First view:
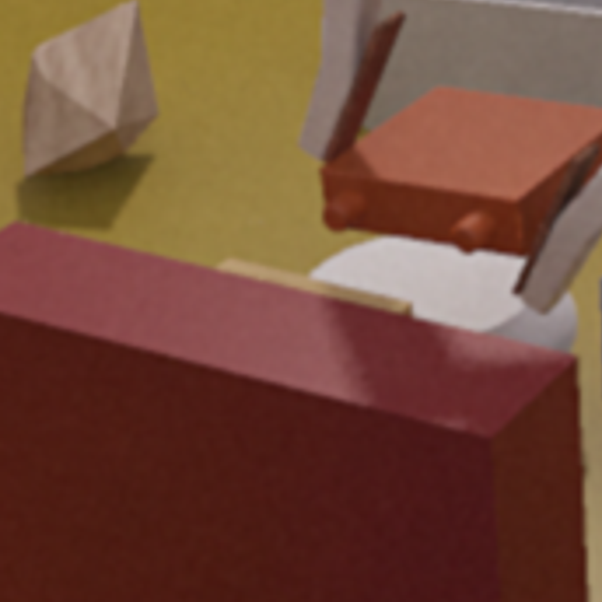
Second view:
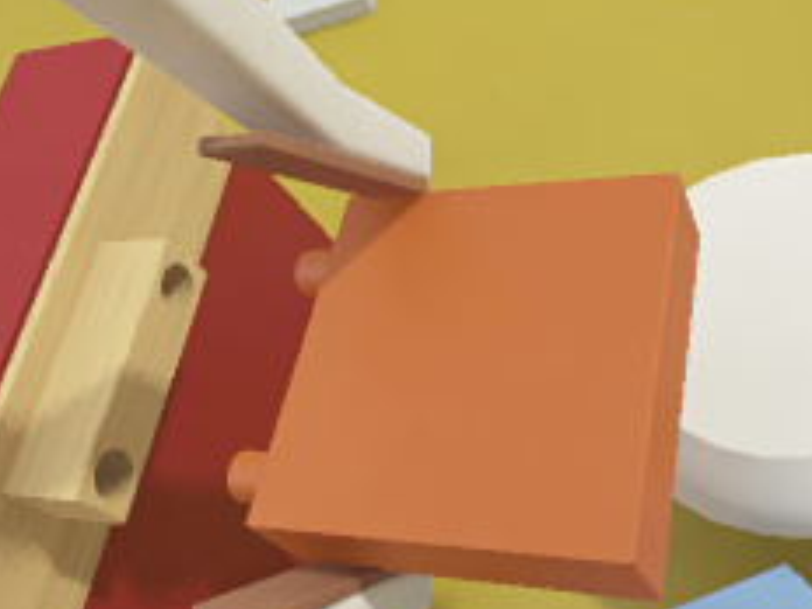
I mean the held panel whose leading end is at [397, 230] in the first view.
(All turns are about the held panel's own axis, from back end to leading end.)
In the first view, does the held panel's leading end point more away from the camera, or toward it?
Toward
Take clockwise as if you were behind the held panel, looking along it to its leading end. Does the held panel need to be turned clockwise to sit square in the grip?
No
